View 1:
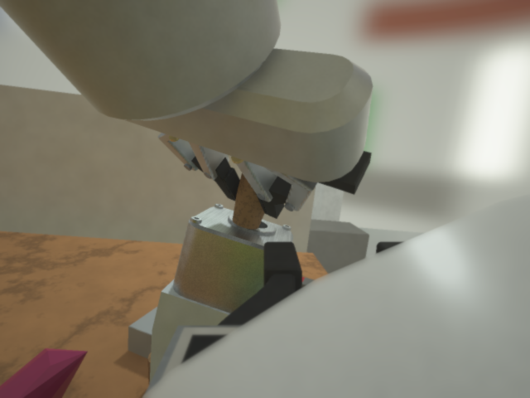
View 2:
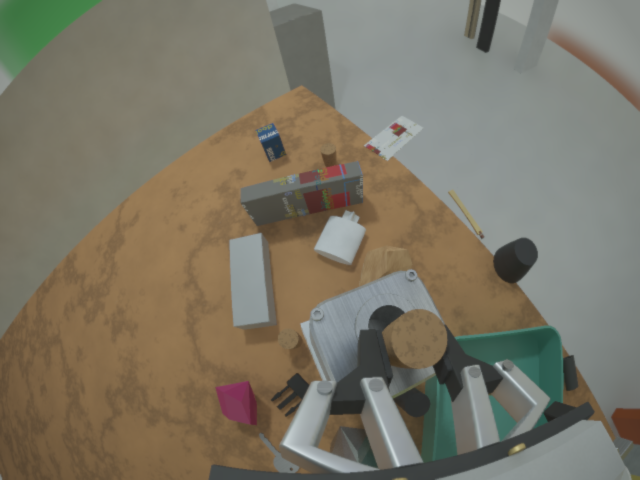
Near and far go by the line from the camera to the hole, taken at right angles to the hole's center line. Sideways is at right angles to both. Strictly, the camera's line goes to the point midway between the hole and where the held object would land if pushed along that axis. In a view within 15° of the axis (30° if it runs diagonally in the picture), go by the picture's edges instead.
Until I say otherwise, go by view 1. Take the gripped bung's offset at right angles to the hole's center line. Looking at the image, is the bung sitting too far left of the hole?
Yes

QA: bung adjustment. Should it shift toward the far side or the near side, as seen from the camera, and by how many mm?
Far side, 8.8 mm

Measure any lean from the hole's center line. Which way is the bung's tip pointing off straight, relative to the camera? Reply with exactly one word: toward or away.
away

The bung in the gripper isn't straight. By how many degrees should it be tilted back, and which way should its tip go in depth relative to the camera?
2°, tip toward the camera
